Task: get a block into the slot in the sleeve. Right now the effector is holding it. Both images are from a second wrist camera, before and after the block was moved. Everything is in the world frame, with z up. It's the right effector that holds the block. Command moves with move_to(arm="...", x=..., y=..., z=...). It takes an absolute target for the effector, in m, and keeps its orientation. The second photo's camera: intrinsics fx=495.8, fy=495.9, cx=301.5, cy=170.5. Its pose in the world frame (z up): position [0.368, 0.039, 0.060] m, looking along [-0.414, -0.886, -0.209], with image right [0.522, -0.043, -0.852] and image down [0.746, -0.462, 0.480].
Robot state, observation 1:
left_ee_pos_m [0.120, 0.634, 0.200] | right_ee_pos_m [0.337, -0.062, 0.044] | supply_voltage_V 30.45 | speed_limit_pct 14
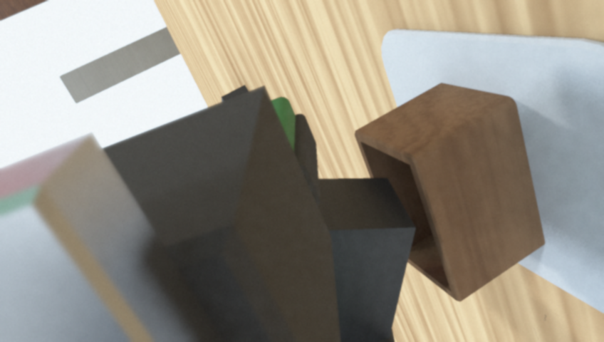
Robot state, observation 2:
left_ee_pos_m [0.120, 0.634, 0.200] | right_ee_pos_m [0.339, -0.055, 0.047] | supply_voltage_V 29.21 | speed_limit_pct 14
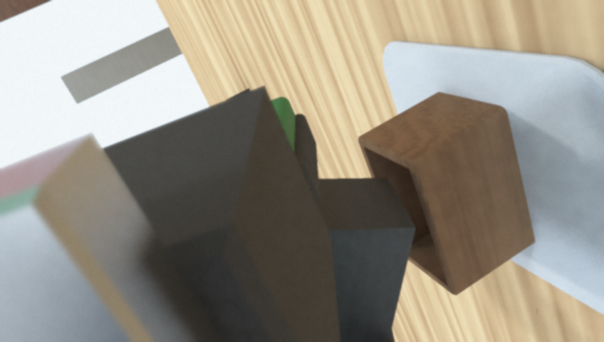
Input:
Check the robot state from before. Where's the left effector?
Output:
[0.120, 0.634, 0.200]
